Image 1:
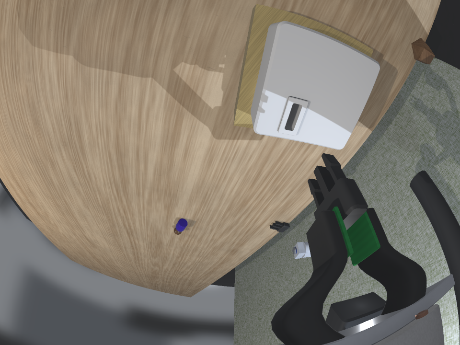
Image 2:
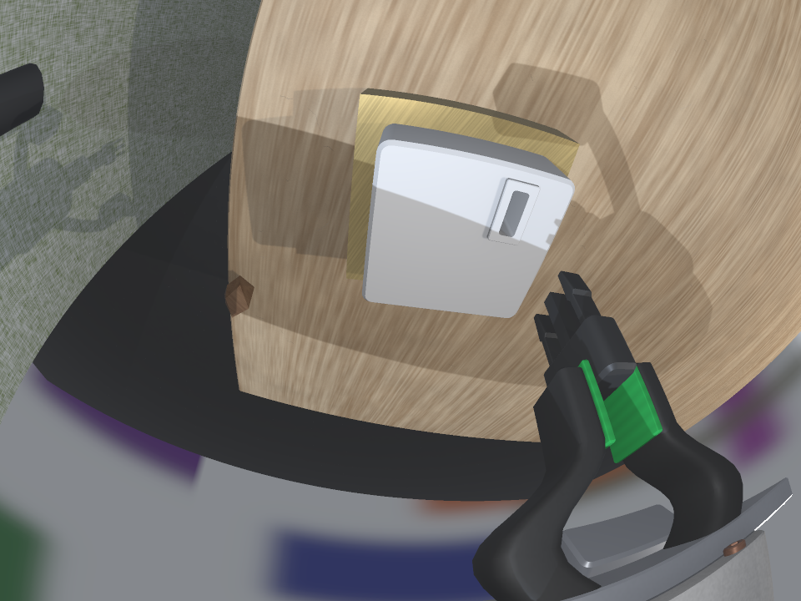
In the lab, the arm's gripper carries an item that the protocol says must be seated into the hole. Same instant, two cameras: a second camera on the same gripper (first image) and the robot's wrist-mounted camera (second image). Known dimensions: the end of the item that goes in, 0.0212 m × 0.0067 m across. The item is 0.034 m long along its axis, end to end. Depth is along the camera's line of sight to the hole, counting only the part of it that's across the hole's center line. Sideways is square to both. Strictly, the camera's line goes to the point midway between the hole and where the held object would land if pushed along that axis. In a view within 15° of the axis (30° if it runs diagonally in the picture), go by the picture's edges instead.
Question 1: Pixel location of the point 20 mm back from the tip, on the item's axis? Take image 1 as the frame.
(333, 199)
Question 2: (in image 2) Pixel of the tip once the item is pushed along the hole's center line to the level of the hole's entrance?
(511, 210)
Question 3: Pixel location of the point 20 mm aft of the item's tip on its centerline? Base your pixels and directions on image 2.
(578, 351)
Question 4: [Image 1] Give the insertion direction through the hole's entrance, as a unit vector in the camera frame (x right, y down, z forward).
[0.02, -0.68, 0.73]
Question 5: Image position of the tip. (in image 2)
(555, 297)
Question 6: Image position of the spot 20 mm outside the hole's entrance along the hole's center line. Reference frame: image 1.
(301, 131)
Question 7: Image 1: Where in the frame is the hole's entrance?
(293, 117)
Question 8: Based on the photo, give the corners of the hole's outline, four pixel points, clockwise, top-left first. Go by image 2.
(513, 189), (530, 193), (513, 237), (498, 234)
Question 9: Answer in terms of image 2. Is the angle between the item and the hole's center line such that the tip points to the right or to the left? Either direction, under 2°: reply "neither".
neither
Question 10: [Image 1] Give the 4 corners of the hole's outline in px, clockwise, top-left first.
(293, 102), (302, 105), (293, 131), (284, 129)
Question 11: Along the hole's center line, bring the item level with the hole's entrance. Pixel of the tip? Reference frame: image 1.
(294, 119)
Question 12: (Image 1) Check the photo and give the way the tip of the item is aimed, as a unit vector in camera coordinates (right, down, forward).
[0.02, -0.68, 0.73]
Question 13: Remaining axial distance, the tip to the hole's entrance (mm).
53.5 mm
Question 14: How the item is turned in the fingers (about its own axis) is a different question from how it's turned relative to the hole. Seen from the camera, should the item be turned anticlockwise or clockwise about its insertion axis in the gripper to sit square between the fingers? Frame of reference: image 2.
Anticlockwise
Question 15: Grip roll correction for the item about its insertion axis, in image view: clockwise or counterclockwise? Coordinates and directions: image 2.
counterclockwise
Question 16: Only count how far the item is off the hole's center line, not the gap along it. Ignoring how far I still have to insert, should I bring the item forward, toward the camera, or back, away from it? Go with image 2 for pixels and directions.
I should bring it back.
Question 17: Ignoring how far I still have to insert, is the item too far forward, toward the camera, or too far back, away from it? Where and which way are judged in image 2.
It's too far forward.
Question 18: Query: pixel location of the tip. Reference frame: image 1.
(320, 168)
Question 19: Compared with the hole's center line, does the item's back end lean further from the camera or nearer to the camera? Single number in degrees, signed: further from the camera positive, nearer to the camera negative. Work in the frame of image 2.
0
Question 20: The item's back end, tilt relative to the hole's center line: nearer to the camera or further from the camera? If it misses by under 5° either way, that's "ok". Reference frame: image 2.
ok
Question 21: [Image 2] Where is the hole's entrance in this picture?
(513, 214)
